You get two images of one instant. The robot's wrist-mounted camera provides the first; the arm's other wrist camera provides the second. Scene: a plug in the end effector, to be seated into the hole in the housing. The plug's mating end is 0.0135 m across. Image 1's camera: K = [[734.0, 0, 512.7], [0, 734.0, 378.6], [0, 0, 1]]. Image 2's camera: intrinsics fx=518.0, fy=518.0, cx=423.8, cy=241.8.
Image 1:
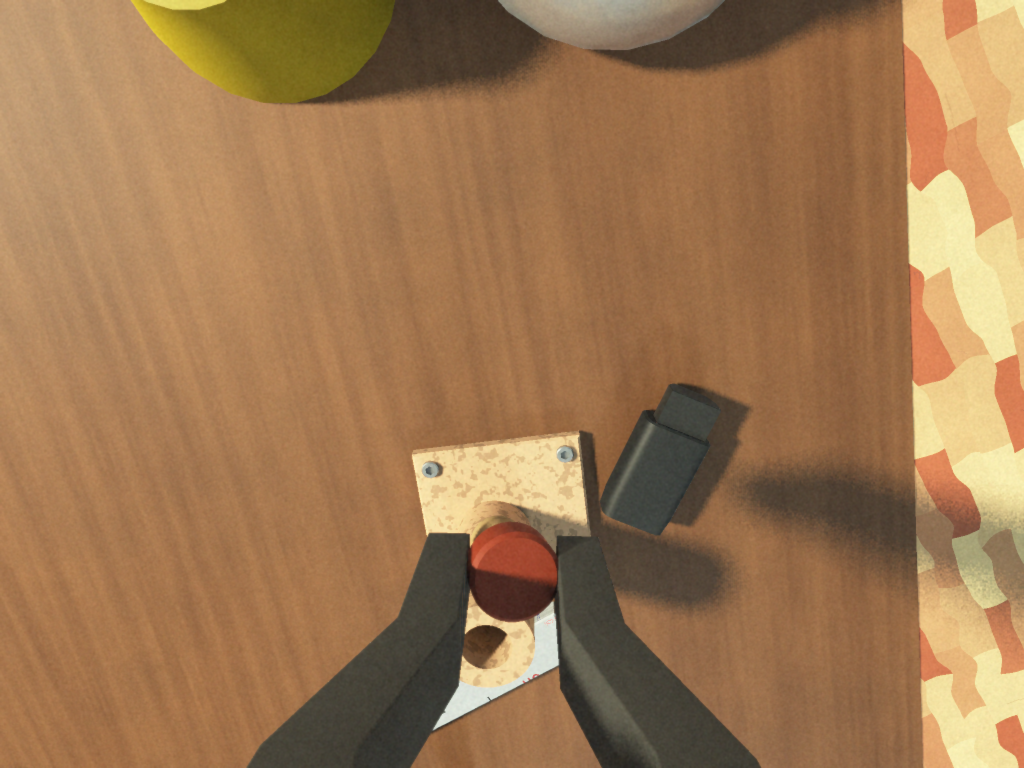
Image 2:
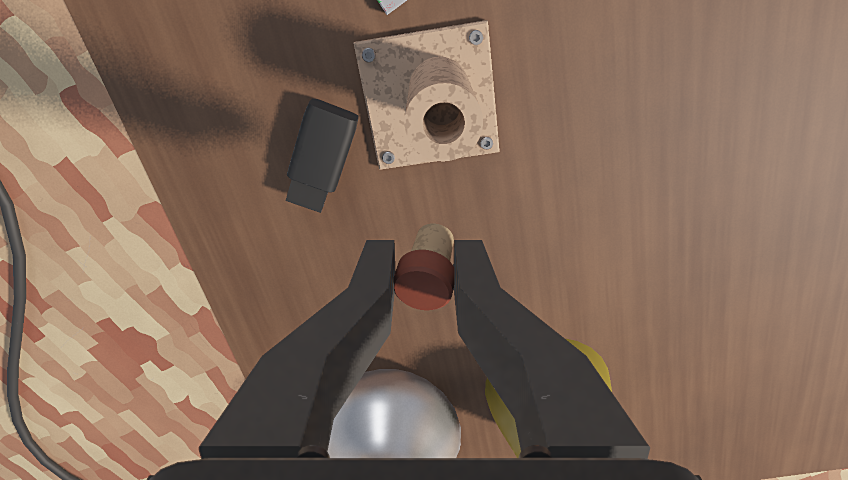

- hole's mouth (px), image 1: (486, 647)
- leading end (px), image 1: (497, 541)
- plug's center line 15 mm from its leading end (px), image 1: (507, 562)
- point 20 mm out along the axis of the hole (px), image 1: (482, 701)
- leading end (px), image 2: (435, 238)
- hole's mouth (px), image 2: (443, 123)
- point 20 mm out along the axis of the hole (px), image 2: (445, 141)
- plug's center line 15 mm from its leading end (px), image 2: (427, 267)
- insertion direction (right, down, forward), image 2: [0.00, -0.46, 0.89]
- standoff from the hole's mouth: 0.98 cm
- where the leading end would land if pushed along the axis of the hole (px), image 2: (434, 225)
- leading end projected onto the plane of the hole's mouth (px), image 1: (498, 521)

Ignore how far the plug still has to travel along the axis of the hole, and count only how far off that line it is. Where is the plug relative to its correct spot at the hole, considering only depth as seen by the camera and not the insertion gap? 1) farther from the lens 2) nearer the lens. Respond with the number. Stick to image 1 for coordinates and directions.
2

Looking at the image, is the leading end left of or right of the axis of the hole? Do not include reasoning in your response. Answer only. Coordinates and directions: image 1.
right

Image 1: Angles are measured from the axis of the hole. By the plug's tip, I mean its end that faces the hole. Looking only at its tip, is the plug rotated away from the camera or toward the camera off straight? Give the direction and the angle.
Away from the camera, 13.7°

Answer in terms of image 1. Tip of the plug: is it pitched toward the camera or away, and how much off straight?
Away, 13.7°

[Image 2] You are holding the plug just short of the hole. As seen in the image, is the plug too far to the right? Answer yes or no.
No

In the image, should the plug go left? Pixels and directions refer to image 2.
No
